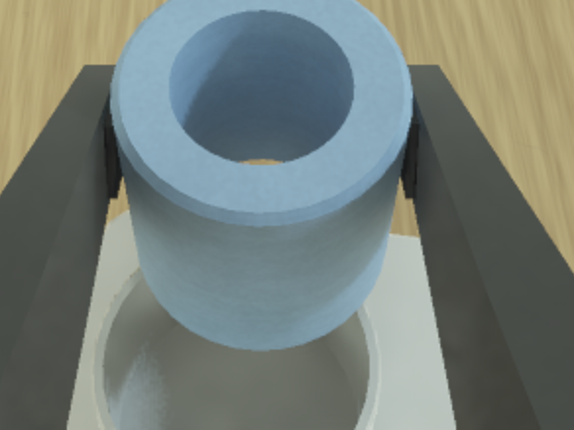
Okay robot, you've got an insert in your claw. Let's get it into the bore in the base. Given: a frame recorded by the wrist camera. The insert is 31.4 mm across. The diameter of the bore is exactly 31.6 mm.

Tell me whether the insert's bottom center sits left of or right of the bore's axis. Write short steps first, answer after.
Bottom at (261, 226), bore at (236, 360)
Gap along the axis ≈ 3.8 mm
Pushed straight in, it lands at (261, 240)
Its miss has a component of 27.4 px right
Scale that way ≈ 8.13 px/mm
Offset = 27.4 / 8.13 = 3.4 mm
So: Right
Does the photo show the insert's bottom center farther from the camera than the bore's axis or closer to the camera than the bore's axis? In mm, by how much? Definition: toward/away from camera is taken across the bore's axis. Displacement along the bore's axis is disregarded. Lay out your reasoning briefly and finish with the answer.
Bottom at (261, 226), bore at (236, 360)
Gap along the axis ≈ 3.8 mm
Pushed straight in, it lands at (261, 240)
Its miss has a component of 118.5 px farther from the camera
Scale that way ≈ 7.77 px/mm
Offset = 118.5 / 7.77 = 15.3 mm
So: Farther, 15.3 mm
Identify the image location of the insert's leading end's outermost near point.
(264, 350)
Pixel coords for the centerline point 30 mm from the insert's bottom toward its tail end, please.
(261, 93)
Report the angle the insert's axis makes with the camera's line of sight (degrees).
27°
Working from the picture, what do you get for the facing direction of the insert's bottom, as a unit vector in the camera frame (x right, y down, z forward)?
[0.00, 0.65, 0.76]
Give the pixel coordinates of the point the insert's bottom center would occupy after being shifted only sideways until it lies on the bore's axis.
(235, 347)
